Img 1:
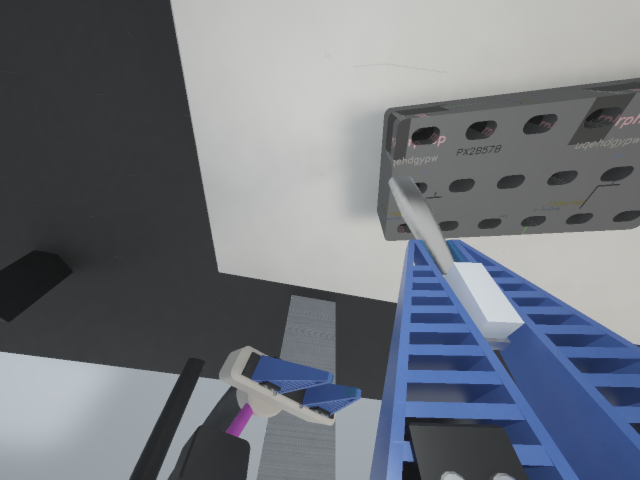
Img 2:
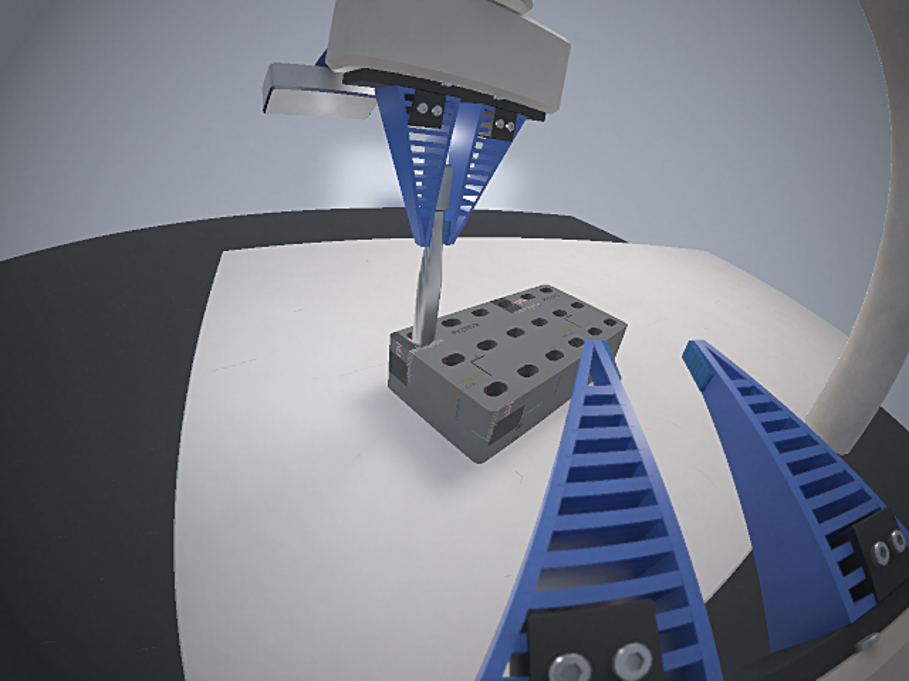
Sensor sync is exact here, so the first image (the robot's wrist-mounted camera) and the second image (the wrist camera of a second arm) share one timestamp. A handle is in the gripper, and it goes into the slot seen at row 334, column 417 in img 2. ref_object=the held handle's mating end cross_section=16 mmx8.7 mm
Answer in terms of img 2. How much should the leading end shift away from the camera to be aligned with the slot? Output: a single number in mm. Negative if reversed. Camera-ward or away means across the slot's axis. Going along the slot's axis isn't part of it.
+28.5
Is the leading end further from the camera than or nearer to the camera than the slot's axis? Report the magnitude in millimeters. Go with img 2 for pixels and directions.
28.5 mm nearer
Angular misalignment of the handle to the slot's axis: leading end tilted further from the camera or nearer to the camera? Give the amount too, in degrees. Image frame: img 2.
1° further
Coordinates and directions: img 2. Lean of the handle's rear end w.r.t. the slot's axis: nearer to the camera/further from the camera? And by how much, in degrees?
1° nearer
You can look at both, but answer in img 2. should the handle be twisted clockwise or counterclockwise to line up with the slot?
counterclockwise
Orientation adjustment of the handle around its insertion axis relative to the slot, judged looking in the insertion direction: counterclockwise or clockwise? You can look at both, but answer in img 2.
counterclockwise
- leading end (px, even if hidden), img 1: x=399, y=179
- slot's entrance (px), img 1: x=425, y=136
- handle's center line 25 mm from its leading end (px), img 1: x=408, y=197
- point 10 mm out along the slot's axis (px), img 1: x=430, y=140
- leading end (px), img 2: x=423, y=344
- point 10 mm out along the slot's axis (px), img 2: x=418, y=322
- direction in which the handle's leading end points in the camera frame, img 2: [-0.13, 0.84, 0.52]
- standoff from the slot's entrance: 9.9 mm
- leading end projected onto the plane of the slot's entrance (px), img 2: x=422, y=357
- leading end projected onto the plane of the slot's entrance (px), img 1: x=395, y=173
